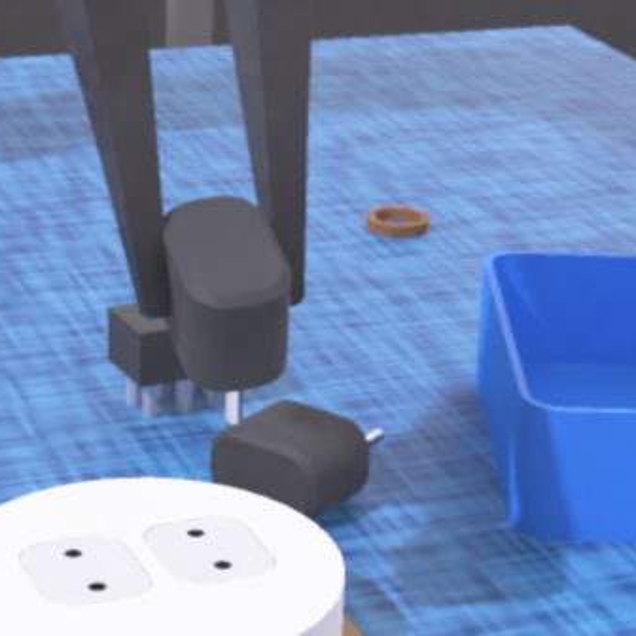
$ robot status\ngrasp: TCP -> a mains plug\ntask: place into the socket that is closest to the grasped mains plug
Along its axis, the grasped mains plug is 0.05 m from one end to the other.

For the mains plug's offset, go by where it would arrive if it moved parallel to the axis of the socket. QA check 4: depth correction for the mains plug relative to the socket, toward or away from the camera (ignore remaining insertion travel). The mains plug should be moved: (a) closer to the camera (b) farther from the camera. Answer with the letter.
a

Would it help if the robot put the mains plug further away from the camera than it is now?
No

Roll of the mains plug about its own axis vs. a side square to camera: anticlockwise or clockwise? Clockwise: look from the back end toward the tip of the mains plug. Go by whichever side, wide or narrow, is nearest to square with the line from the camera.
Anticlockwise

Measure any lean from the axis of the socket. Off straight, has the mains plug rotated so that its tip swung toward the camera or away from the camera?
Away from the camera

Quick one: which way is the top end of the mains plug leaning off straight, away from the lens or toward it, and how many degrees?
Toward the lens, 22°

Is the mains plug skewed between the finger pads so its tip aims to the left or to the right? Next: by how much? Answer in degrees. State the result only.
6° right

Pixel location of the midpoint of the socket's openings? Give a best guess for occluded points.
x=209, y=548

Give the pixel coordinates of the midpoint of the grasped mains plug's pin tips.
x=222, y=392

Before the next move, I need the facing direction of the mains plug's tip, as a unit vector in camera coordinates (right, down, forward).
[-0.06, 0.64, 0.76]

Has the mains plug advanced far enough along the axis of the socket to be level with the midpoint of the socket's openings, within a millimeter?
No

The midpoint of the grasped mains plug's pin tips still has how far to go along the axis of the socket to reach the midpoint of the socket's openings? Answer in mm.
42.1 mm

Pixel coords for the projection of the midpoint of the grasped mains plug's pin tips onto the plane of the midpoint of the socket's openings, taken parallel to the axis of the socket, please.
x=219, y=540

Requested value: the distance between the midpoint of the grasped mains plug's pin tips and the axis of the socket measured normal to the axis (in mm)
5.6
